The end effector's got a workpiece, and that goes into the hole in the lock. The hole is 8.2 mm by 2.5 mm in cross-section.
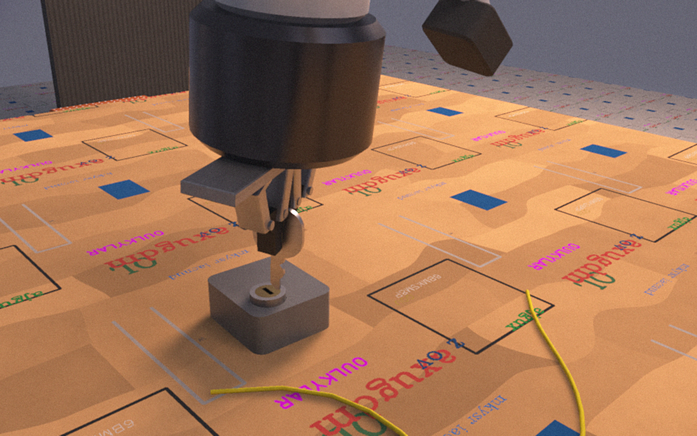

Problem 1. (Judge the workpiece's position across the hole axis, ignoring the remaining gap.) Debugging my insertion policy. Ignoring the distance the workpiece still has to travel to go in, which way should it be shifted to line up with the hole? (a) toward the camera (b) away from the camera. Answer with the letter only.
b

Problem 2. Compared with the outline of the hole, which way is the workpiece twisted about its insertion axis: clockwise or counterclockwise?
It's twisted counterclockwise.

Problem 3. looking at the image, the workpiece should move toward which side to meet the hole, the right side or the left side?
the left side
